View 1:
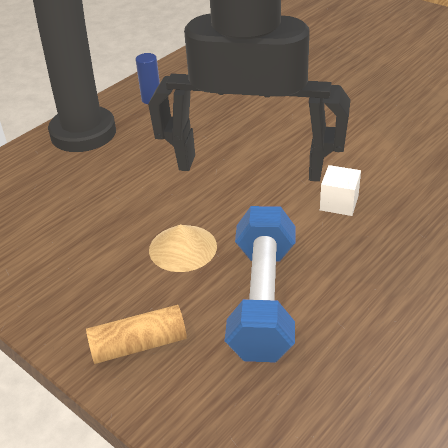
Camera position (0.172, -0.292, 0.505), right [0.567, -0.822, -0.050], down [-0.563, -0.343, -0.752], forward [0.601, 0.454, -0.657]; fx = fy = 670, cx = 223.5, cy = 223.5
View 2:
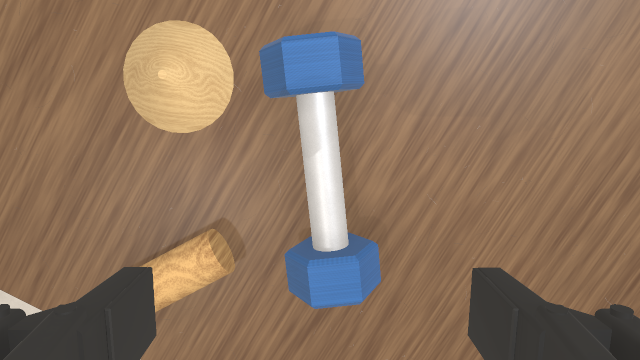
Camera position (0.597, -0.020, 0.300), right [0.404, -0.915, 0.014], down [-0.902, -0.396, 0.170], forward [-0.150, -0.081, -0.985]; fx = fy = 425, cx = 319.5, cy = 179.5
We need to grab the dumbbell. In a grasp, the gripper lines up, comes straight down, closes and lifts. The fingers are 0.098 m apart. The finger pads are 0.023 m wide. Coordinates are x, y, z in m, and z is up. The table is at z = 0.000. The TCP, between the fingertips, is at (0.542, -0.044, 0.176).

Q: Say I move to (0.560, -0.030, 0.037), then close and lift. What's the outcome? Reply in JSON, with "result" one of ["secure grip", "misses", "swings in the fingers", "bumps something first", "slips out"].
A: {"result": "slips out"}

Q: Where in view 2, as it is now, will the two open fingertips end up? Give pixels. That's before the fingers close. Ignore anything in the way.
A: (225, 167) and (382, 168)

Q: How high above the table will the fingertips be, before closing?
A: 0.037 m

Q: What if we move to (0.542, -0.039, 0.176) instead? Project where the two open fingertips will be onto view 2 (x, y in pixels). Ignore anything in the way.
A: (142, 296) and (457, 296)

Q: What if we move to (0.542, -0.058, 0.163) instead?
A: (207, 299) and (491, 299)

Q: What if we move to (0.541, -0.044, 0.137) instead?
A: (190, 259) and (434, 259)

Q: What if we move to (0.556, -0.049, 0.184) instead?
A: (178, 278) and (515, 279)

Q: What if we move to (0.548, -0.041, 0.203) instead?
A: (112, 325) and (510, 325)

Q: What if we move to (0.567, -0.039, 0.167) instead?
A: (179, 216) and (484, 217)

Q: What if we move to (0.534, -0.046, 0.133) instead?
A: (191, 271) and (428, 272)
